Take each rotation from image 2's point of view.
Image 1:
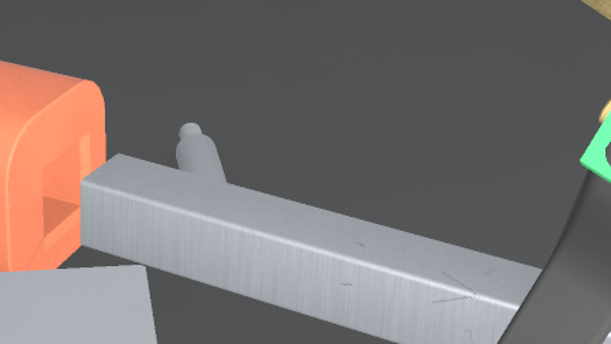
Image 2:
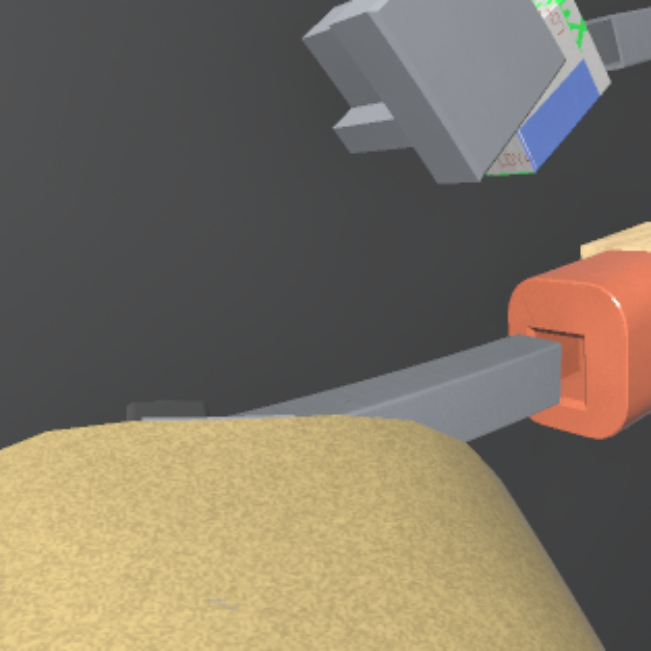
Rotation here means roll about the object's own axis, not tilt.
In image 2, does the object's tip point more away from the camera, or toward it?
Away

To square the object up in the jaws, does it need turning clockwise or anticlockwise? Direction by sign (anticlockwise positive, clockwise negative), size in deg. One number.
-17
